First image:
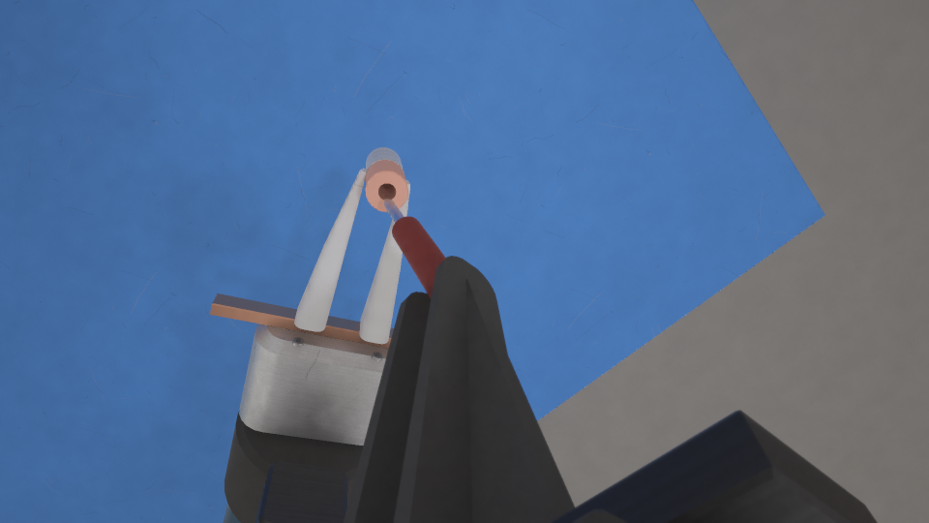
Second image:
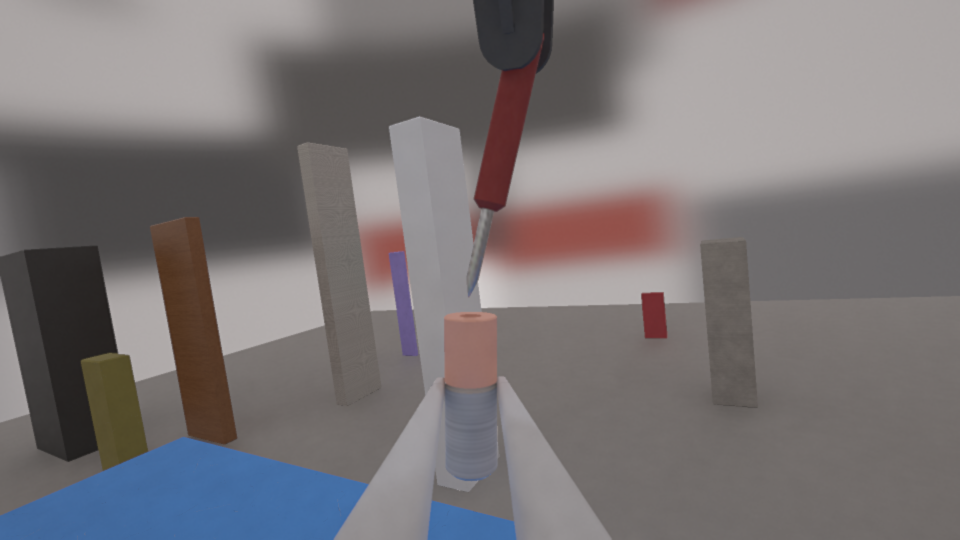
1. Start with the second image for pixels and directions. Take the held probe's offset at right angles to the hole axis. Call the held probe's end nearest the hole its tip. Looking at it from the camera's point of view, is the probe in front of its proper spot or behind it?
front
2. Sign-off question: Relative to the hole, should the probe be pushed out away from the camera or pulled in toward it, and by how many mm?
Out away from the camera, 1 mm
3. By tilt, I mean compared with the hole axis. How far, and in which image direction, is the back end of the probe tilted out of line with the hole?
13° to the right
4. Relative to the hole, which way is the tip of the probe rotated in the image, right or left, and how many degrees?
Left, 13 degrees
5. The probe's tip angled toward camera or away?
away
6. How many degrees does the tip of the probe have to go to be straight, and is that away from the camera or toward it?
2°, toward the camera
